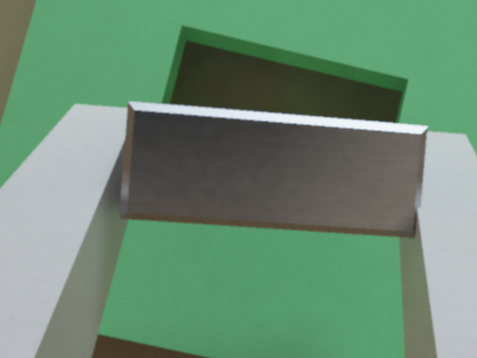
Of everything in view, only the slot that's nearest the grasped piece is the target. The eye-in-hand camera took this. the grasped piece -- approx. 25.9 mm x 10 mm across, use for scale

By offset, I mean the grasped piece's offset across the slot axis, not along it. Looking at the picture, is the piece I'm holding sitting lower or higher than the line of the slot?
lower

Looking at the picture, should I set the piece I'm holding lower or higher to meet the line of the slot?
higher

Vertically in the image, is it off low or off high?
Low

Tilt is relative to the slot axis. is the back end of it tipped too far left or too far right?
right

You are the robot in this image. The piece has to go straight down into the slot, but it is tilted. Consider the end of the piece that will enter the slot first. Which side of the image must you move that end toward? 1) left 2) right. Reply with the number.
2

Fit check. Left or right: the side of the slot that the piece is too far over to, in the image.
Left

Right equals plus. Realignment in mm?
2 mm

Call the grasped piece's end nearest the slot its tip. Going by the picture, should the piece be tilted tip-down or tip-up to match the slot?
tip-down

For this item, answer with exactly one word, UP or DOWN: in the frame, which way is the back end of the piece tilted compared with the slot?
DOWN

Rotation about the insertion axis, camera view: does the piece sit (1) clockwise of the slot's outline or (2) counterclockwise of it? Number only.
2

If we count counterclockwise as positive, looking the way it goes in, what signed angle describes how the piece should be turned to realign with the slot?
-9°
